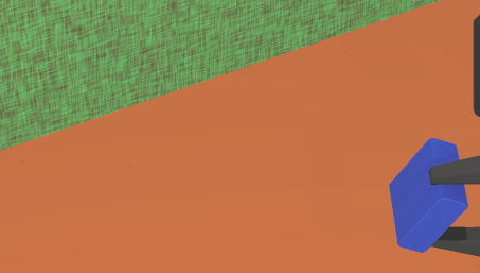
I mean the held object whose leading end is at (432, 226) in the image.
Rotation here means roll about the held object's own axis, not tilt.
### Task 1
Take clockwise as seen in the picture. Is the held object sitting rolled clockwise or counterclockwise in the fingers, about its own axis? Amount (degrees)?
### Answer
clockwise, 25 degrees
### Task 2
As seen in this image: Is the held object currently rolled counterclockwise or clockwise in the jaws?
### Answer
clockwise
